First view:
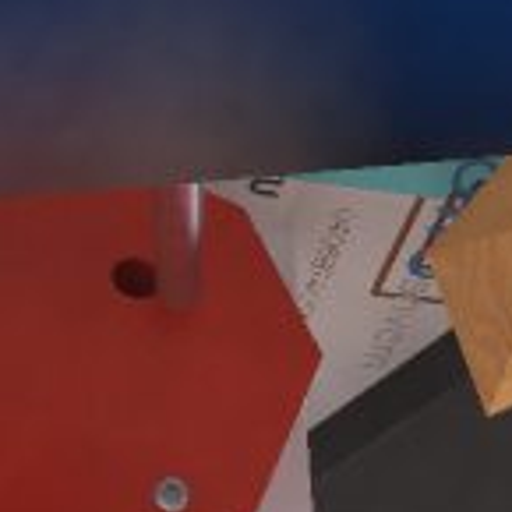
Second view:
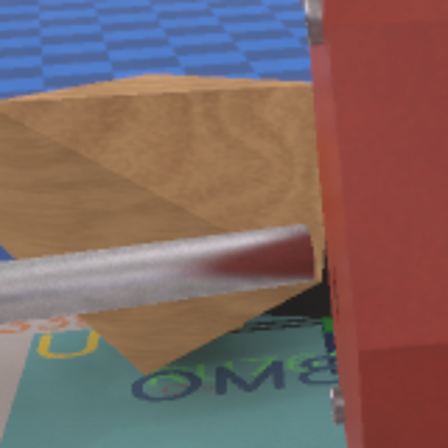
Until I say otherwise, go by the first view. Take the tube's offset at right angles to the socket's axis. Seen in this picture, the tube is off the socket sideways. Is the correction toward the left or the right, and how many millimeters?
Toward the left, 6.3 mm

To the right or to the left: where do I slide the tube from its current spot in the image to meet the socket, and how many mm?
To the left, 6.3 mm

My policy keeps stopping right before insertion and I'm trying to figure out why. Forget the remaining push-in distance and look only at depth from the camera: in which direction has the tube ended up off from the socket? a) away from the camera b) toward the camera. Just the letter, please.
b

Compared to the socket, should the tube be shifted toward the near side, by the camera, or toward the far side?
Toward the far side, 2.2 mm.

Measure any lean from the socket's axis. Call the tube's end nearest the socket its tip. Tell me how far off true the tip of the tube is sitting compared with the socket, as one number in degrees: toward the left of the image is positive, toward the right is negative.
-11°

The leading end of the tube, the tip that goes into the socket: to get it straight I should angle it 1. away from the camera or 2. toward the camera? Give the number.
2

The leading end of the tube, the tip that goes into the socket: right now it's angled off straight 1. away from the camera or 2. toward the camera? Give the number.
1
